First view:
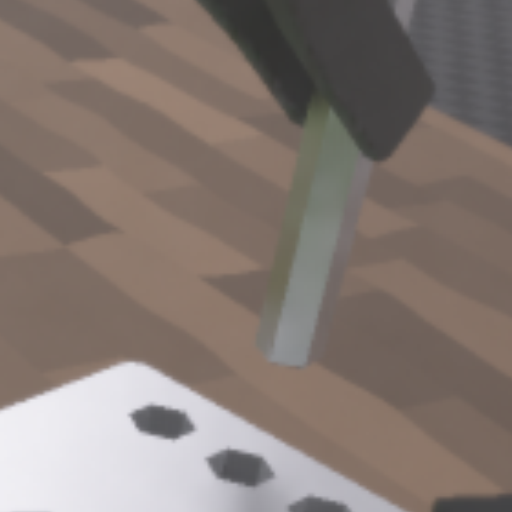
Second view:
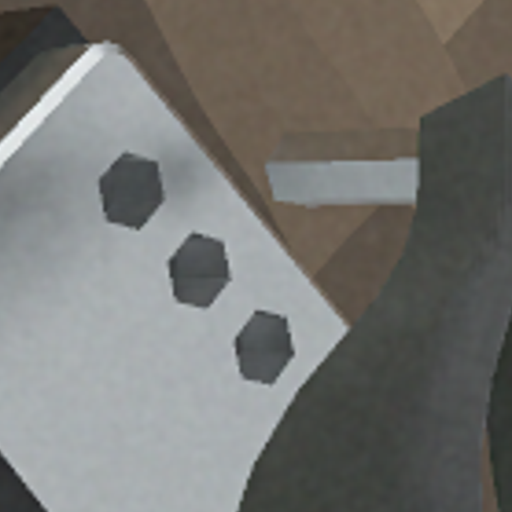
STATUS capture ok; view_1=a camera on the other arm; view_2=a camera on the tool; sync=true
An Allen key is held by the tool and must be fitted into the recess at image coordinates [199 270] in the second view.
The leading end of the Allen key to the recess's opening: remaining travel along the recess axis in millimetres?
10.2 mm

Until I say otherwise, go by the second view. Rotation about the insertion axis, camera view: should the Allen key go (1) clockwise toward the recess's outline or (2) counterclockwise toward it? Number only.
1

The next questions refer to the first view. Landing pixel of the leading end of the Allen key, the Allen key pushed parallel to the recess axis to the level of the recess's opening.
[270, 426]

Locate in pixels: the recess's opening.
[240, 467]

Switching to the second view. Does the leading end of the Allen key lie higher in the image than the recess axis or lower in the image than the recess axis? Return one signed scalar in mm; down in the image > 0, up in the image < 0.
-11.0

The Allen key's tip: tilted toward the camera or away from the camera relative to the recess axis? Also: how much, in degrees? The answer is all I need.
0°

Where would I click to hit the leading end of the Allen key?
[292, 169]

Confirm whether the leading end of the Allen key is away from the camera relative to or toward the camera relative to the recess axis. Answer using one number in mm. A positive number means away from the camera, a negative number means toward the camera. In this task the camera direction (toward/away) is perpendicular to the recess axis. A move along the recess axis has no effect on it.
4.5

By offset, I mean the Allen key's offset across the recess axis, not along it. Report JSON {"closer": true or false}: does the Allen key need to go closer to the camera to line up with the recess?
{"closer": true}

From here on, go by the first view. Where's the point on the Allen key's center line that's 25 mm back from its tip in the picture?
[334, 160]

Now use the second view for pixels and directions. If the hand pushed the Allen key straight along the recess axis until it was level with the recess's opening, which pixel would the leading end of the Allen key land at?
[237, 170]

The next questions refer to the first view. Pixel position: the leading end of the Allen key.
[287, 354]

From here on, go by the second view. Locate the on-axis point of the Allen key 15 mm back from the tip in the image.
[379, 167]

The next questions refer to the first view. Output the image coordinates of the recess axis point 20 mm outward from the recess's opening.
[275, 319]

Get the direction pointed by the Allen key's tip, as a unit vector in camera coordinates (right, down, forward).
[-0.11, 0.80, 0.59]
